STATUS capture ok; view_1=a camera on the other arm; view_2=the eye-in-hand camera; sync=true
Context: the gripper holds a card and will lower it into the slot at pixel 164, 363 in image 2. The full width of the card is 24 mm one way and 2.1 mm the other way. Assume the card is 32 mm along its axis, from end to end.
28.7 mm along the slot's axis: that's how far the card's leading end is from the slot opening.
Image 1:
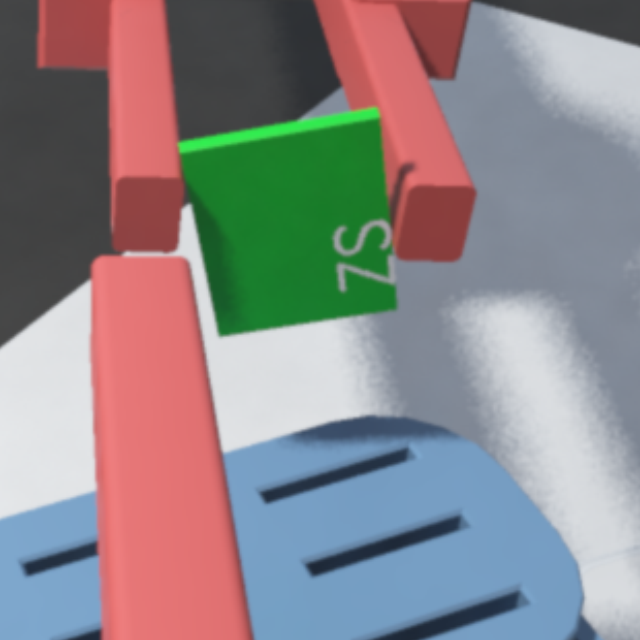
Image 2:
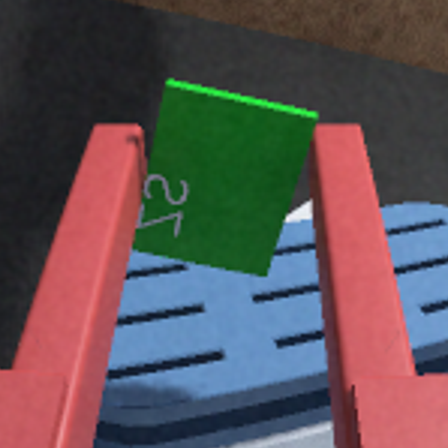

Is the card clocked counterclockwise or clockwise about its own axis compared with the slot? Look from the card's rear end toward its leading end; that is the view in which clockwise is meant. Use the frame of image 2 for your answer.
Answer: clockwise
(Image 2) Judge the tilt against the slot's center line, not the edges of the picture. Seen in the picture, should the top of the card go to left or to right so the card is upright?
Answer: left
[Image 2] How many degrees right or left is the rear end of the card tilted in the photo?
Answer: 9° right.
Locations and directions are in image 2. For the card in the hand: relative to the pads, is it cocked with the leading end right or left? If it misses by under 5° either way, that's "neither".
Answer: left
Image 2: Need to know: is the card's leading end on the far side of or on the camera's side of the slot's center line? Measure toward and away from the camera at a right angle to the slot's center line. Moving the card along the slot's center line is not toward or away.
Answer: camera's side
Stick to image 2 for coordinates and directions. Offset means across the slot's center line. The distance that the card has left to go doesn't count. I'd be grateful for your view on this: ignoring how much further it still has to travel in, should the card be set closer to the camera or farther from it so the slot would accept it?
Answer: farther
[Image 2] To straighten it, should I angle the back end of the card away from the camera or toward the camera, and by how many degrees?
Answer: Toward the camera, 3 degrees
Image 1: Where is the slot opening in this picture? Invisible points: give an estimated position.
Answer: [339, 472]
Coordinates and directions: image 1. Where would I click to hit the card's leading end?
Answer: [306, 319]
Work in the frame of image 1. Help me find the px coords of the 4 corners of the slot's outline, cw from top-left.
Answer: [259, 489], [409, 444], [417, 455], [267, 501]
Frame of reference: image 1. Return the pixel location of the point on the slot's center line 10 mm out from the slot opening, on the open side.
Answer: [343, 422]
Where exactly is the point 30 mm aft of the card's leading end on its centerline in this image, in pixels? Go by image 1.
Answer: [279, 142]
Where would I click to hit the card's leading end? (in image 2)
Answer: [199, 261]
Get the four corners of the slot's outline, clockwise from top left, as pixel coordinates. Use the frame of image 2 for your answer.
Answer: [104, 369], [220, 349], [224, 357], [106, 378]
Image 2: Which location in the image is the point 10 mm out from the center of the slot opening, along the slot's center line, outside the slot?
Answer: [164, 329]
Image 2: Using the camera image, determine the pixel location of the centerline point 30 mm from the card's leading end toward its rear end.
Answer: [239, 109]
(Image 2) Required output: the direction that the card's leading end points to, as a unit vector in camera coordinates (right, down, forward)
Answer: [-0.24, 0.87, 0.43]
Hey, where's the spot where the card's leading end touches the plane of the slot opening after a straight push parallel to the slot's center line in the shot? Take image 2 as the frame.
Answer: [194, 369]
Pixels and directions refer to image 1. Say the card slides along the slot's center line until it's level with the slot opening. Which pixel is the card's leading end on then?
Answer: [297, 469]
